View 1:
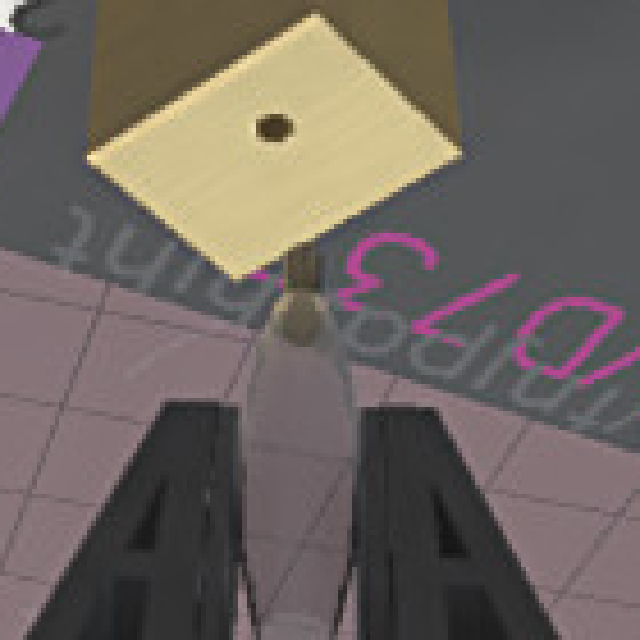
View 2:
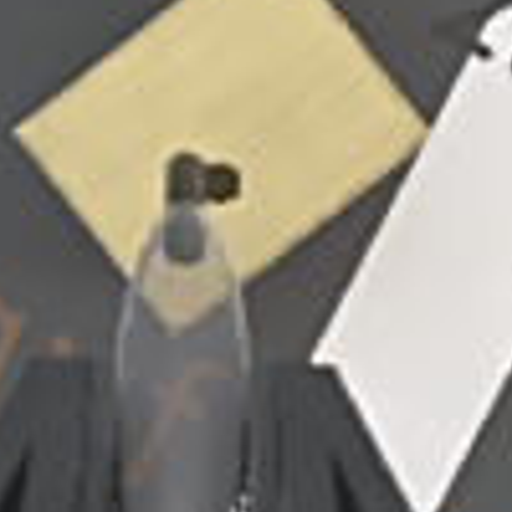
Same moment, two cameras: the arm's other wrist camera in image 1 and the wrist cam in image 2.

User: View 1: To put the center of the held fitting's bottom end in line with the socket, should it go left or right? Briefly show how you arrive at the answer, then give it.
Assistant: Tip at (302, 259), socket at (274, 129)
Gap along the axis ≈ 18.0 mm
Pushed straight in, it lands at (300, 142)
Its miss has a component of 25.9 px right
Scale that way ≈ 8.95 px/mm
Offset = 25.9 / 8.95 = 2.9 mm
So: Left

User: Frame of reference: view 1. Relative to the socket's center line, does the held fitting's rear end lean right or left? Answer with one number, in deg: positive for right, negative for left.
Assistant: -1

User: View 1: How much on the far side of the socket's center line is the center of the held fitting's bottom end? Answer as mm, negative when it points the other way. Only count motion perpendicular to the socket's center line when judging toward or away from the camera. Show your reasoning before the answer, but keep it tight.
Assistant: Tip at (302, 259), socket at (274, 129)
Gap along the axis ≈ 18.0 mm
Pushed straight in, it lands at (300, 142)
Its miss has a component of 13.7 px away from the camera
Scale that way ≈ 6.52 px/mm
Offset = 13.7 / 6.52 = 2.1 mm
So: +2.1

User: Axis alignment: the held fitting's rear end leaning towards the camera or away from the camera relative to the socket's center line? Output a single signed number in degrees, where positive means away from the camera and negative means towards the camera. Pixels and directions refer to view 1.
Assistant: -22
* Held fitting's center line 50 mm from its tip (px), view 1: (297, 511)
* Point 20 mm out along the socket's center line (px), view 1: (275, 260)
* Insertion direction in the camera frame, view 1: [0.01, -0.71, 0.70]
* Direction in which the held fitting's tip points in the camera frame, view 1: [0.04, -0.40, 0.91]
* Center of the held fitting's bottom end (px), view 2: (186, 170)
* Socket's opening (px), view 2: (220, 183)
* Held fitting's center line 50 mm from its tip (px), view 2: (180, 446)
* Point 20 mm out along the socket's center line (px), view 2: (216, 193)
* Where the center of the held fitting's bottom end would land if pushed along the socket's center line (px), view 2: (192, 162)
